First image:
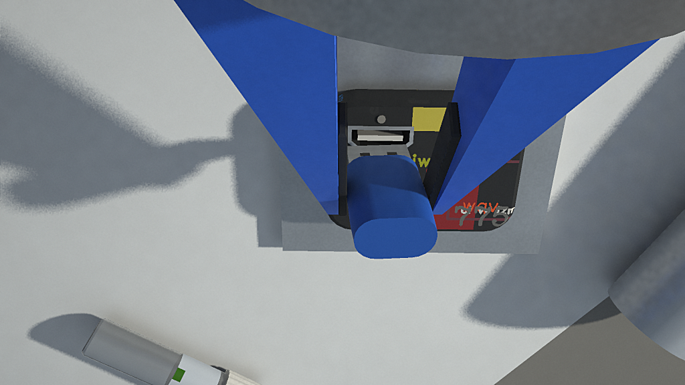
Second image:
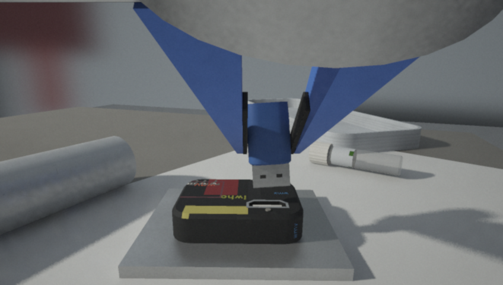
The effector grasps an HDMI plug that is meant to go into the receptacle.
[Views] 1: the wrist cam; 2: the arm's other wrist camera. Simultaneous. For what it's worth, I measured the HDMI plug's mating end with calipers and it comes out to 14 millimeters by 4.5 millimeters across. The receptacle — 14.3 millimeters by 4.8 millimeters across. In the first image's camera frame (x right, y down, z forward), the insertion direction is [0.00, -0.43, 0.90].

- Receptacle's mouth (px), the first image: [380, 139]
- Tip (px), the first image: [375, 153]
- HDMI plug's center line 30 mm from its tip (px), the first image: [394, 233]
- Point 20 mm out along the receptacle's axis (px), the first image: [386, 171]
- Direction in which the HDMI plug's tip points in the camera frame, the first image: [-0.06, -0.56, 0.82]
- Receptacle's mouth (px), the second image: [267, 203]
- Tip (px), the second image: [271, 185]
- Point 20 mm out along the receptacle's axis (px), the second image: [268, 154]
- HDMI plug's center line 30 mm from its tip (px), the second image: [266, 107]
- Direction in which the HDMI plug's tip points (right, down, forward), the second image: [0.06, 0.99, 0.09]
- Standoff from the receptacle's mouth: 7.1 mm
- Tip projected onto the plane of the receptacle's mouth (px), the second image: [270, 202]
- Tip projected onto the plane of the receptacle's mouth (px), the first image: [374, 142]

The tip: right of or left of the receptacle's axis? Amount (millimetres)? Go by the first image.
Left, 1.6 mm

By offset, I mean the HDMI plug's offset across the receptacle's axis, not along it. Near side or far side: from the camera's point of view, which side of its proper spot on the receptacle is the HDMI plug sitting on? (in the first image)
Far side

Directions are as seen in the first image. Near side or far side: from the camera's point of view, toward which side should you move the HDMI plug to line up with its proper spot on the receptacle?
Near side

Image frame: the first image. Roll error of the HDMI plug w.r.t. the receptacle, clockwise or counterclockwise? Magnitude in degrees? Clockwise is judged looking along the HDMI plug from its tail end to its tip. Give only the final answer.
Counterclockwise, 1 degree

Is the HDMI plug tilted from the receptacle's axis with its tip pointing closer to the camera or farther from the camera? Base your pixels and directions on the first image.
Closer

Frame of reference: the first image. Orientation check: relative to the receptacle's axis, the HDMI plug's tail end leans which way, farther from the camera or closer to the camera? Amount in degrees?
Farther, 10 degrees
